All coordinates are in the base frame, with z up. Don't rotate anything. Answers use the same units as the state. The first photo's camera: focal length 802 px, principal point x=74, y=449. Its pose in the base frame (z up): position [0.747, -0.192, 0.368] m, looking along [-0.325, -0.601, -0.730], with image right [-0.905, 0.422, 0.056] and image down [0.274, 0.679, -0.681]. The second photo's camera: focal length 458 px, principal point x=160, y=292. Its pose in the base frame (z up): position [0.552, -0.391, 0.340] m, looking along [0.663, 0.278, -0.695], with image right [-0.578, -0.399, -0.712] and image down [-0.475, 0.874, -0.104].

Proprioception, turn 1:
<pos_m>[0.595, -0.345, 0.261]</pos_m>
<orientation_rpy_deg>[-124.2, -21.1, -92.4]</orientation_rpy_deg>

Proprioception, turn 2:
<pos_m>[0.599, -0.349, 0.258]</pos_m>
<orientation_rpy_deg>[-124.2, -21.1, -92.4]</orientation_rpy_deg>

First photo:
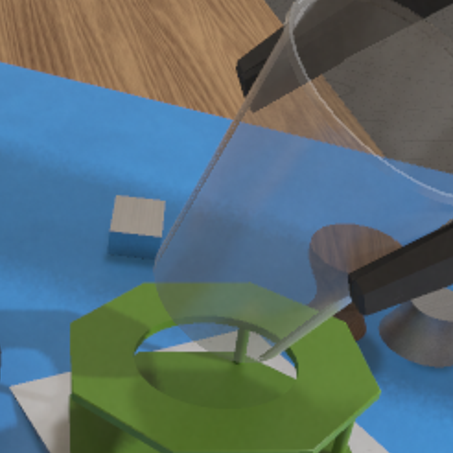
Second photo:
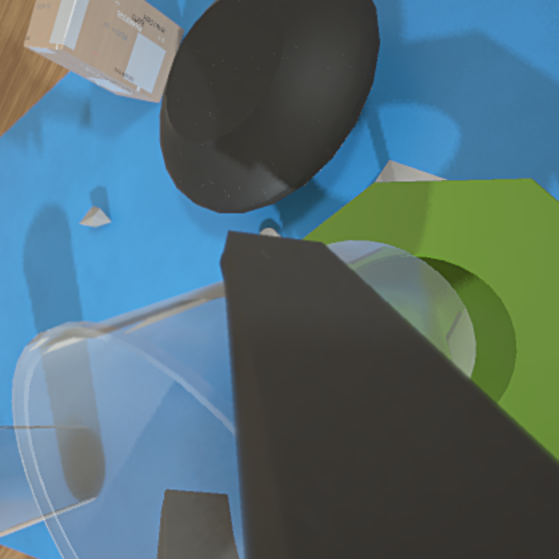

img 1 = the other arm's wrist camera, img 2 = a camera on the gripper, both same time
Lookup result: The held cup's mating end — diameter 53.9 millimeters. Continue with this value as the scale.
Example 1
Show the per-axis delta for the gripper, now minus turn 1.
[0.004, -0.004, -0.003]
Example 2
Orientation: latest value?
[-124.2, -21.1, -92.4]
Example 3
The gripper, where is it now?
[0.599, -0.349, 0.258]
